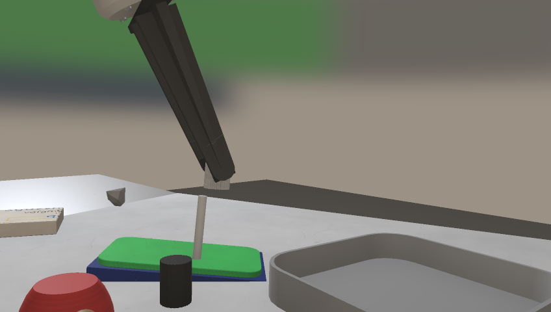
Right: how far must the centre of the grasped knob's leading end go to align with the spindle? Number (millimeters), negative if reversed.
-9.1
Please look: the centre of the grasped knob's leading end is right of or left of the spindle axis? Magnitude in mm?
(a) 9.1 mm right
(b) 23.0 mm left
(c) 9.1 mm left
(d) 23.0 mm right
a
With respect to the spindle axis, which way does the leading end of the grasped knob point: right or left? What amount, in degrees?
1° right
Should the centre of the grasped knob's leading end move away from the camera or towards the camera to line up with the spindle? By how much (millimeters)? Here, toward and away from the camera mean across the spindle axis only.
Can't tell exactly from this view: somewhere between 11.0 mm towards and 6.0 mm away. A closer look or another angle would help.
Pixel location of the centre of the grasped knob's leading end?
(216, 188)
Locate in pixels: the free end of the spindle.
(202, 195)
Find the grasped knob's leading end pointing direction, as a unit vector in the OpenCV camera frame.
[-0.08, 1.00, -0.01]
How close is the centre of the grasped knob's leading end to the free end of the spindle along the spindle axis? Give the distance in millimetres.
5.6 mm
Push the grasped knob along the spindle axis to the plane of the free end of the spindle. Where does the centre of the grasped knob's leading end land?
(215, 196)
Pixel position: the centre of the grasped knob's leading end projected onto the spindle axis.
(203, 188)
